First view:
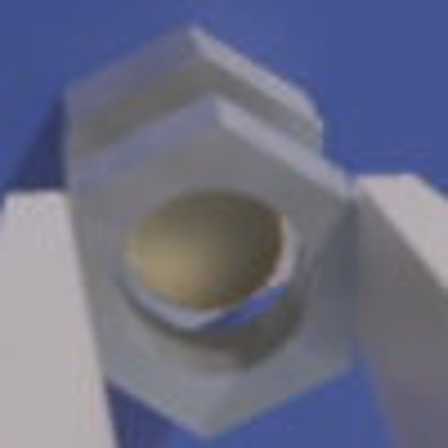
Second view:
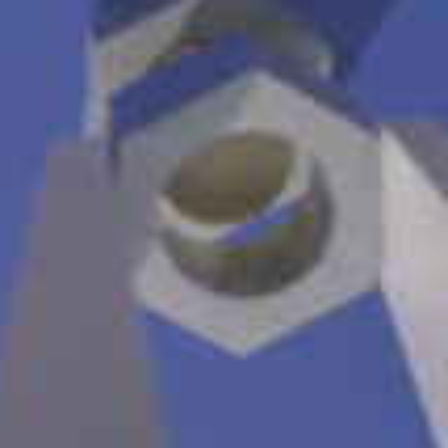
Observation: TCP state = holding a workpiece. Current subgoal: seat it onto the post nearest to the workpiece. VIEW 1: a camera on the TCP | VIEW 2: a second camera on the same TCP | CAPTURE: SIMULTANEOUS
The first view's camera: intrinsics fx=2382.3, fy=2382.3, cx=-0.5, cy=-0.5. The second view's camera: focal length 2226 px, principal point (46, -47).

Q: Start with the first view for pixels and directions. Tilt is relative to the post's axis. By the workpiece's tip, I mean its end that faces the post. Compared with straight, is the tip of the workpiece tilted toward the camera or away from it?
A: The tip is tilted 4° away from the camera.
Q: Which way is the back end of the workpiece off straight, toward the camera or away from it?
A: Toward the camera, by 4°.
